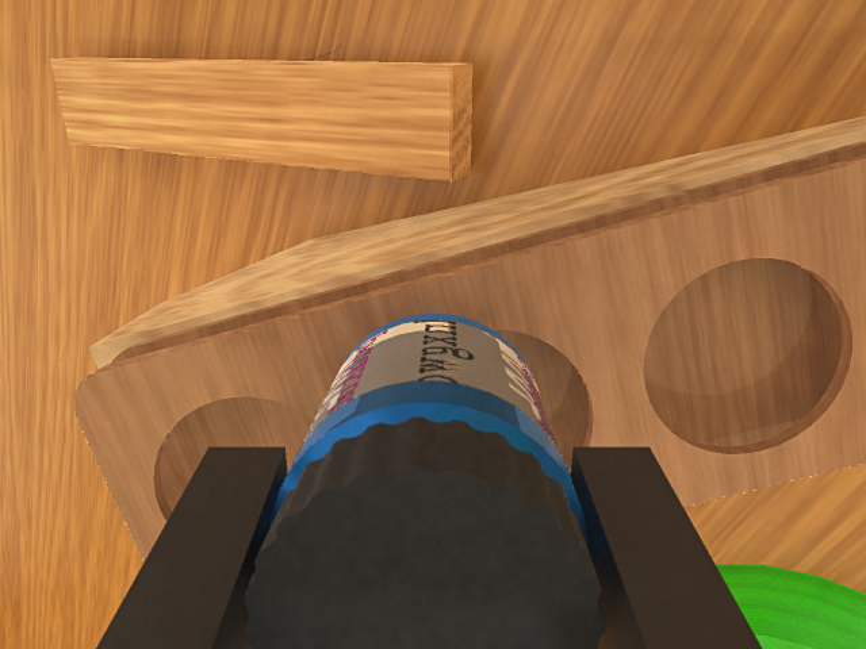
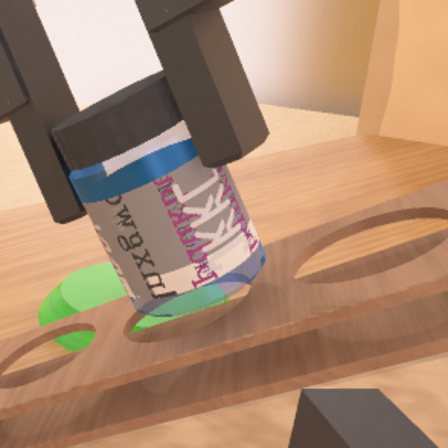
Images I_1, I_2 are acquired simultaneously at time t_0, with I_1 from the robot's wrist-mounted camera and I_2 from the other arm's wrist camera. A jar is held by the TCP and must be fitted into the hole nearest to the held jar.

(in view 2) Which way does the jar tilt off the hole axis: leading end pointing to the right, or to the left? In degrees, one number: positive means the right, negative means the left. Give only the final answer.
-1.1
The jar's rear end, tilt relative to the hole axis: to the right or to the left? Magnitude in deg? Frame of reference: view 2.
right, 1.1°
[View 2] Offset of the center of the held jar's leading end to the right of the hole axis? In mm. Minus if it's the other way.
7
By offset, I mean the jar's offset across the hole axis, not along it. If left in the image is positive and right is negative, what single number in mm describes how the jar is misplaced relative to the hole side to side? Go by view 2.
-7 mm
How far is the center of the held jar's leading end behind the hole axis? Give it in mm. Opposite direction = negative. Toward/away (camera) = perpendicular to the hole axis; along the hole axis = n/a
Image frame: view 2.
-12
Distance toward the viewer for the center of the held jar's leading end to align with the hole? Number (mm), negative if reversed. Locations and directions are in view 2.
-12
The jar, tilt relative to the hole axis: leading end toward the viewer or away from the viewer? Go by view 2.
away
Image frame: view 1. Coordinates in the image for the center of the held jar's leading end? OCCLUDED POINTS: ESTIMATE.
(435, 410)
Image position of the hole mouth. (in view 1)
(492, 425)
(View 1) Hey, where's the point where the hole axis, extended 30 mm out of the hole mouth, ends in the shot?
(509, 503)
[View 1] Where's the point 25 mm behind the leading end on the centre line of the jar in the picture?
(431, 472)
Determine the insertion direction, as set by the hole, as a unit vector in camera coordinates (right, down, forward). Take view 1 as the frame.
[0.00, -0.28, 0.96]
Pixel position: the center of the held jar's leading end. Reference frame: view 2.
(199, 284)
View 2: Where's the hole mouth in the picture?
(184, 306)
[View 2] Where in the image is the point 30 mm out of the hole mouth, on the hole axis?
(142, 223)
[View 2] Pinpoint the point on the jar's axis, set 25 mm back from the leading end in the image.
(164, 209)
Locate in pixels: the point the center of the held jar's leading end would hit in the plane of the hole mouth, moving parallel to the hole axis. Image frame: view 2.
(212, 310)
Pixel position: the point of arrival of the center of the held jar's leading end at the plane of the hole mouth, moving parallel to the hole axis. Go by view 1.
(434, 393)
